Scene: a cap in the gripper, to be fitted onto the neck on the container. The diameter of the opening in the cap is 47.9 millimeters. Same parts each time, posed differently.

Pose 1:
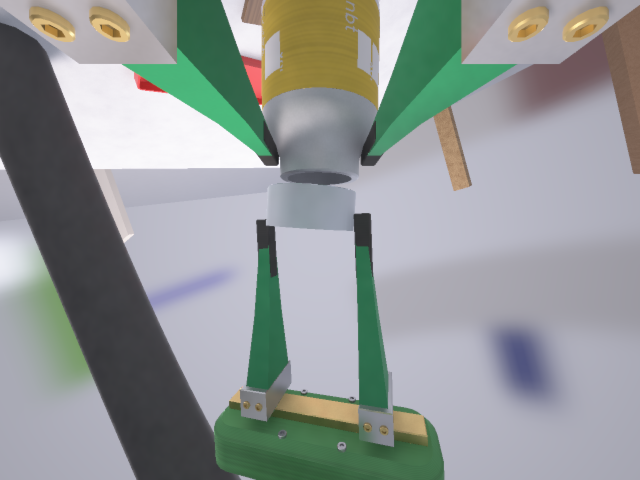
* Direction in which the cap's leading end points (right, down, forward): [0.06, -1.00, -0.07]

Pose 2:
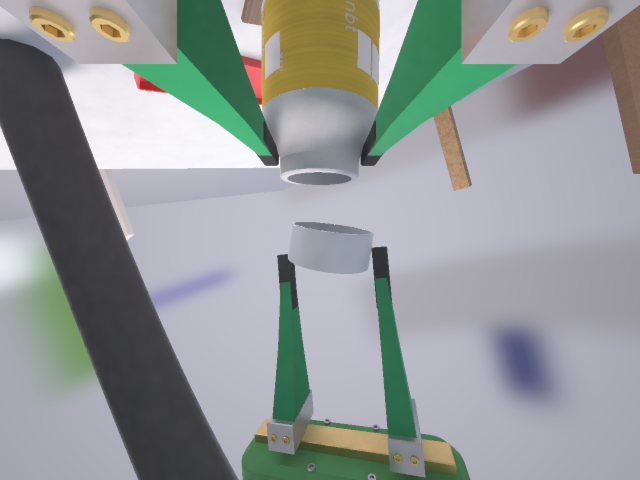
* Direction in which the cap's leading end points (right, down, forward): [0.12, -0.98, -0.16]
